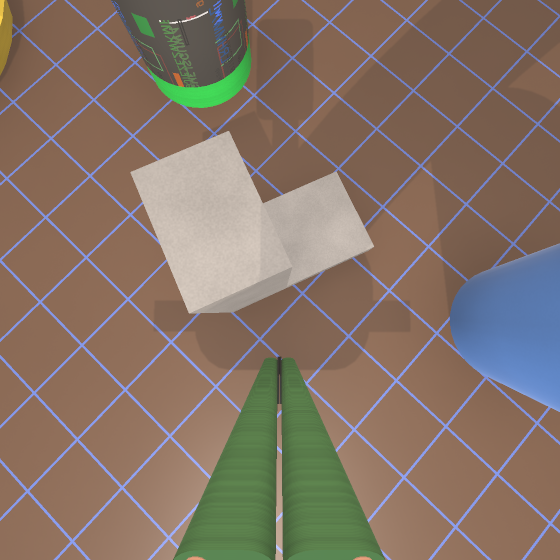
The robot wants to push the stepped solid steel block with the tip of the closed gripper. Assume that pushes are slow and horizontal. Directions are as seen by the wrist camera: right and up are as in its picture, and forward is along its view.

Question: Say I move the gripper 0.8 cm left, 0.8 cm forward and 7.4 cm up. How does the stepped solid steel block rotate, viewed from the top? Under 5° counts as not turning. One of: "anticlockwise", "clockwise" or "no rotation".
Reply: anticlockwise
